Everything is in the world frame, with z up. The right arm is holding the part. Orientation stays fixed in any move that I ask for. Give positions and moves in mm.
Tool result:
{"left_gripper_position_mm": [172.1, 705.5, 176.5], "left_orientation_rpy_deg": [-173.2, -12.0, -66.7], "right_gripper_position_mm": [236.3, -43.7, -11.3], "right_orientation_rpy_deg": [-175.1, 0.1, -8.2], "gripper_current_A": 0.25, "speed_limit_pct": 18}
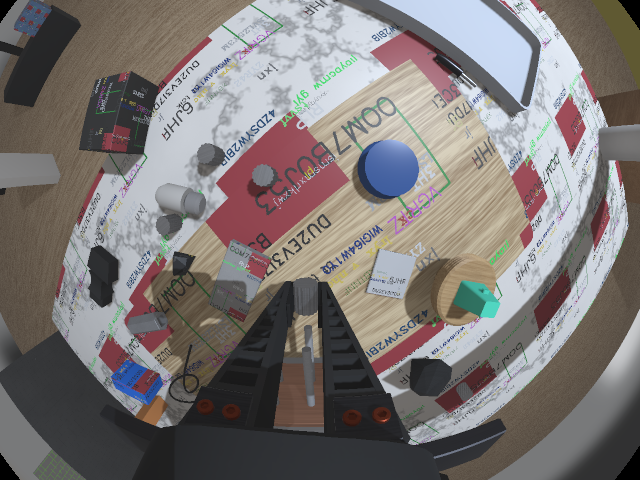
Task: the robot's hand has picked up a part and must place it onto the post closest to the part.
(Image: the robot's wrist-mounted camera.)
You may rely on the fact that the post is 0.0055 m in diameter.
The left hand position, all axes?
[172.1, 705.5, 176.5]
